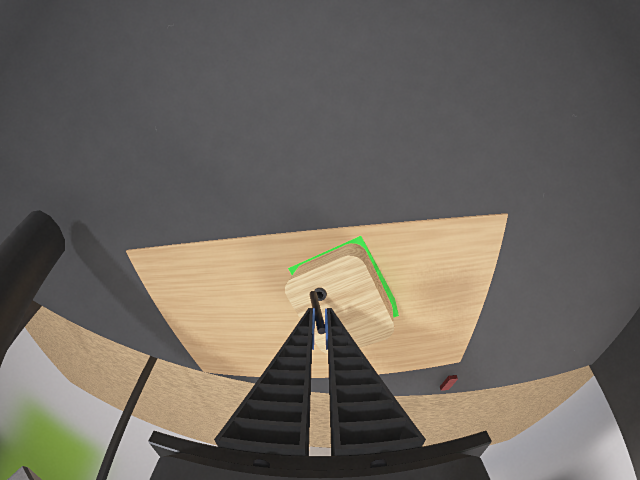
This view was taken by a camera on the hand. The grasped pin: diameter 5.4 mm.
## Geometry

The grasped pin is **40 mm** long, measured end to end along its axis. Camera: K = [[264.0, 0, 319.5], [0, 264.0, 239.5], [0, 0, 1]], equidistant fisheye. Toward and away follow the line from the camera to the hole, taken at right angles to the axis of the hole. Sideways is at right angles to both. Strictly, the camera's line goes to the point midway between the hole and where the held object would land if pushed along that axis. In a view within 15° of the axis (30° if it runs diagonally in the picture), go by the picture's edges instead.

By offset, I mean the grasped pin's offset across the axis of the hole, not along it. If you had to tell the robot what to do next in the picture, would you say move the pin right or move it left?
I'd say move it right.
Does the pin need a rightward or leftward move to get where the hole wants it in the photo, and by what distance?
Rightward, 4.9 mm
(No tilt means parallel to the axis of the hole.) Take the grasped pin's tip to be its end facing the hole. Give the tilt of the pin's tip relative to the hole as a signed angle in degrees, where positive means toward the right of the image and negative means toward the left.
-21°
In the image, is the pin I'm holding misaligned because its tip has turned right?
No
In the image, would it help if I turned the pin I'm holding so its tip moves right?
Yes
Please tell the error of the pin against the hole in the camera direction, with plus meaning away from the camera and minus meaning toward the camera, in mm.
-3.6 mm
